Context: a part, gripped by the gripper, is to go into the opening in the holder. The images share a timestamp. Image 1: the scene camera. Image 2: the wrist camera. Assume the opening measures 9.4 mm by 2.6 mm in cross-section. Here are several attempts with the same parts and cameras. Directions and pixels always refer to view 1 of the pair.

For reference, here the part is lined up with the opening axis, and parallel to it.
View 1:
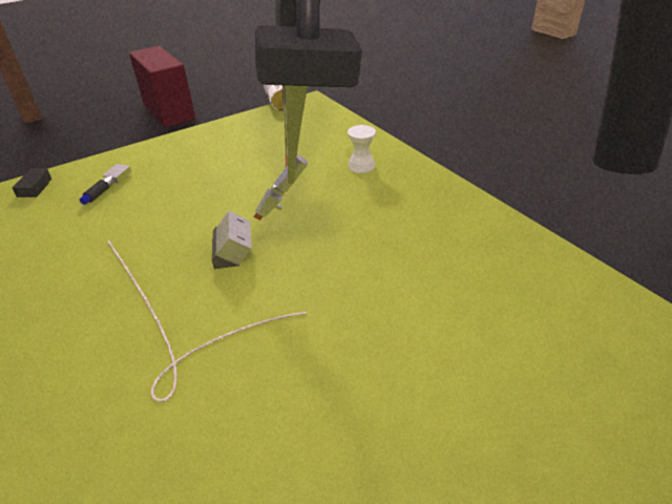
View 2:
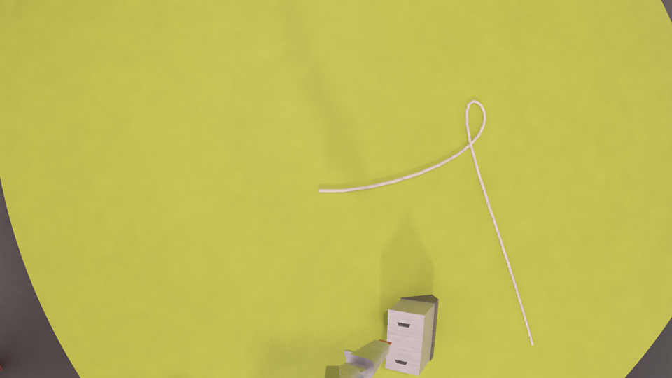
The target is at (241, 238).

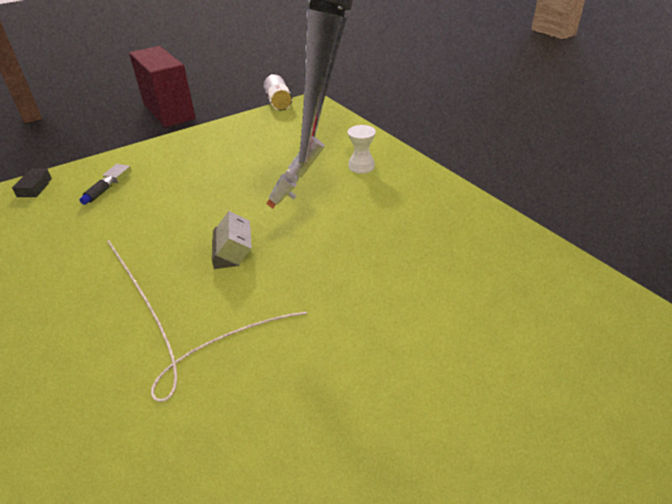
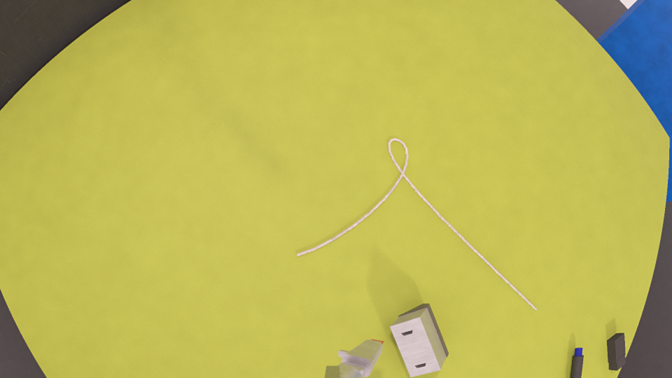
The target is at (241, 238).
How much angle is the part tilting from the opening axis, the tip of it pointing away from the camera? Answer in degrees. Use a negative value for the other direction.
-1.7
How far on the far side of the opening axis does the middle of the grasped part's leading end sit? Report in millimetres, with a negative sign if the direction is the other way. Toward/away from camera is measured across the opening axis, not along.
-15.7

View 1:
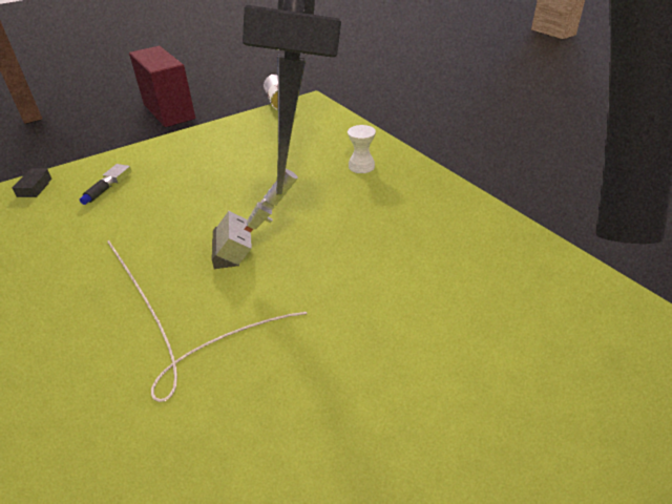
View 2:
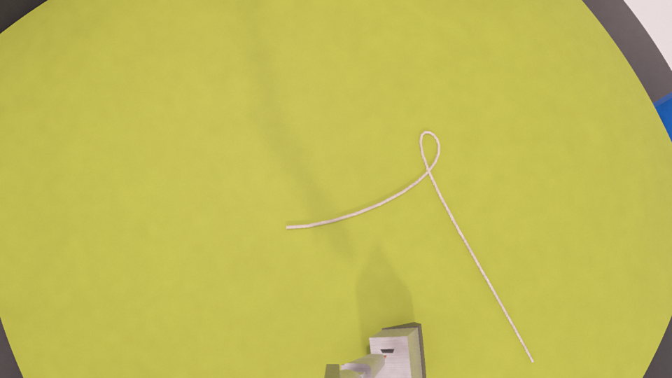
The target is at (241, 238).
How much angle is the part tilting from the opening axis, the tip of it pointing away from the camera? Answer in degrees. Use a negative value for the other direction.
0.0
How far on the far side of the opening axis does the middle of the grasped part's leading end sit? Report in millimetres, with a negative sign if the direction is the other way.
+0.4

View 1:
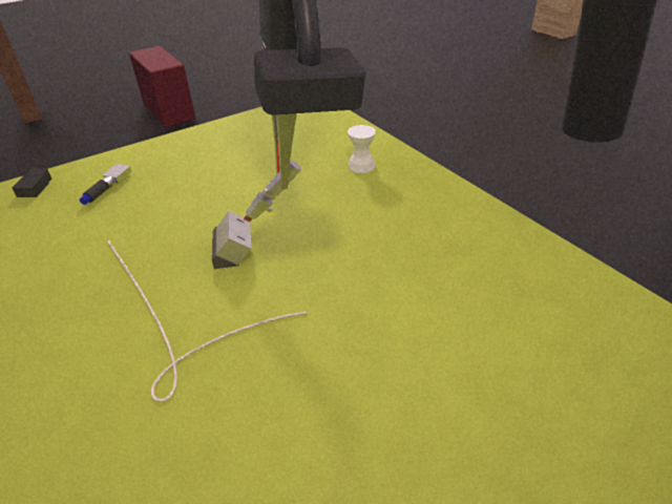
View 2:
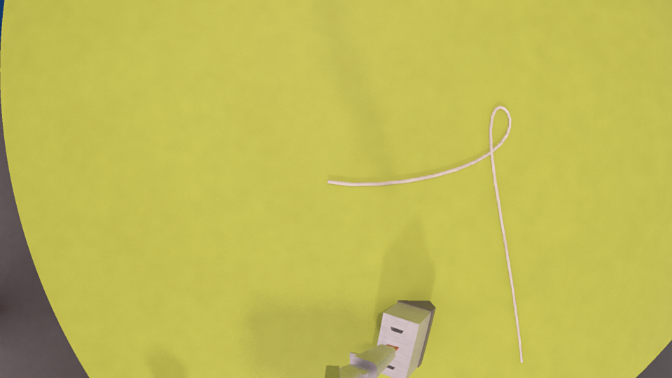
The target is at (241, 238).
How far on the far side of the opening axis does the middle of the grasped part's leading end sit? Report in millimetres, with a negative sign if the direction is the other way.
-3.2
